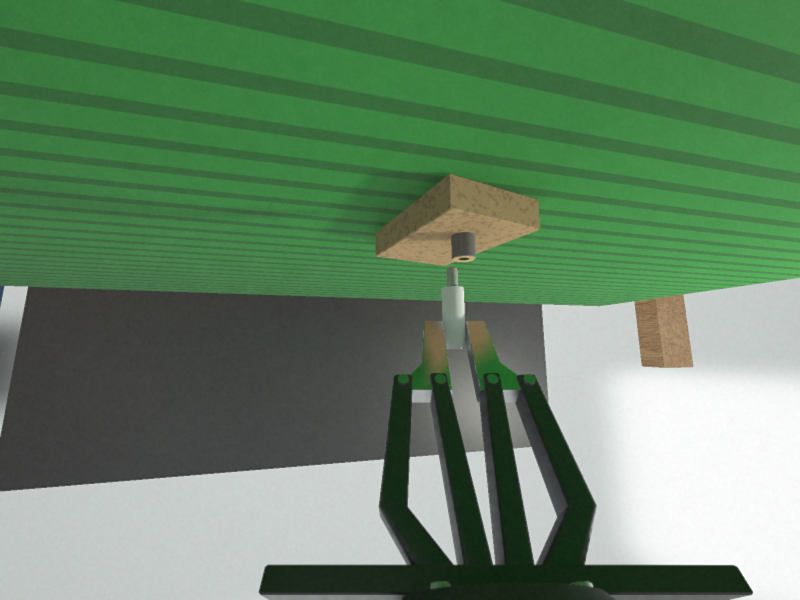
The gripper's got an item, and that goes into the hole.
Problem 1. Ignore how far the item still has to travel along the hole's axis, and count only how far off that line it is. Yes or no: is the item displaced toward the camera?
No
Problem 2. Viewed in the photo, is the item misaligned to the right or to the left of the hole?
Left
